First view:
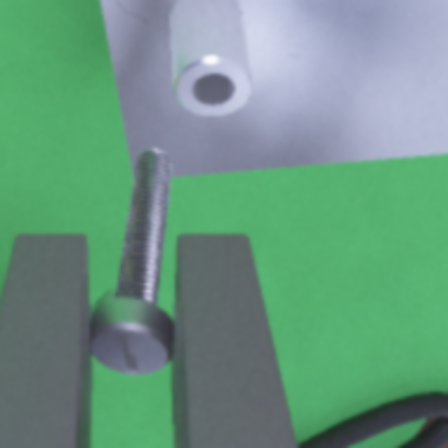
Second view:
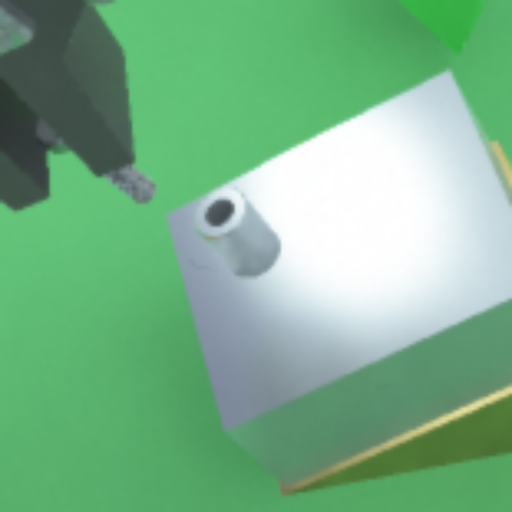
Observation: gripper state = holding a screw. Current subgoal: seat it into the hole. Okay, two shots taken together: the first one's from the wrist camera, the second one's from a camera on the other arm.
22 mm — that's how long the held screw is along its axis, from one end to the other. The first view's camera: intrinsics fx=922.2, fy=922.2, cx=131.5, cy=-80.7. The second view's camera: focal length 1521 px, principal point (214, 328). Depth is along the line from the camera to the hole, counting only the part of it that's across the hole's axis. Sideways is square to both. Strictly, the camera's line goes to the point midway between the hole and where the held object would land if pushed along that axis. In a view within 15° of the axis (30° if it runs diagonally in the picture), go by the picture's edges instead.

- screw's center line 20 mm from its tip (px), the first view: (131, 332)
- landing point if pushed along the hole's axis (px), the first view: (153, 90)
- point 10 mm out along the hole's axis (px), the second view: (190, 178)
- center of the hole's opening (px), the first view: (213, 89)
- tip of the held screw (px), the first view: (155, 160)
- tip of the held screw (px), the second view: (146, 192)
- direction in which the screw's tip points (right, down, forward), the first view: [0.12, -0.55, 0.83]
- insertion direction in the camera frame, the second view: [0.44, 0.45, 0.78]
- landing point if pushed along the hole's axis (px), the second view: (179, 228)
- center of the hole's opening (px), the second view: (219, 212)
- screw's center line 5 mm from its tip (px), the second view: (126, 177)
